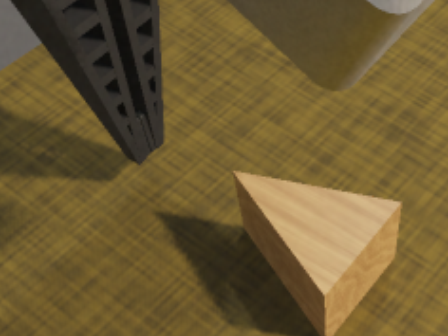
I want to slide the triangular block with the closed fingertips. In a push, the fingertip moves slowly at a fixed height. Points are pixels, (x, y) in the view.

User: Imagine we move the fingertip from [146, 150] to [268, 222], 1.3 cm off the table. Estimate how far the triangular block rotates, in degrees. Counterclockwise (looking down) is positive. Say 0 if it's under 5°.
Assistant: 0
